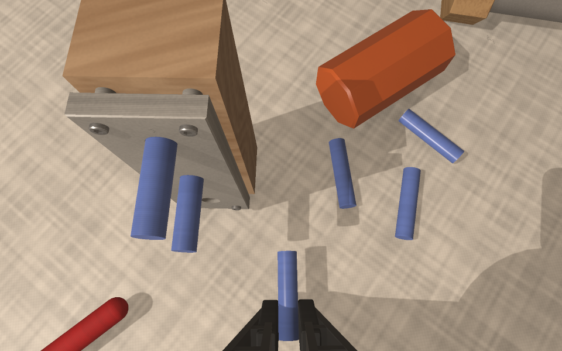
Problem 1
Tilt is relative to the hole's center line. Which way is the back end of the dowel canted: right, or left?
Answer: It's canted right.

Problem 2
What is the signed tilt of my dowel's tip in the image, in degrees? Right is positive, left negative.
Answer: -3°

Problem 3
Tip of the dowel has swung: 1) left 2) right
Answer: 1

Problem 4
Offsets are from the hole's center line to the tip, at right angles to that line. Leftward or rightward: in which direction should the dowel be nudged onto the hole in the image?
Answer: Leftward

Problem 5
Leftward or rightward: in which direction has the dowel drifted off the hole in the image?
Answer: Rightward

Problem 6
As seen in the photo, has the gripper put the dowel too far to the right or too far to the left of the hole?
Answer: It has put it too far to the right.
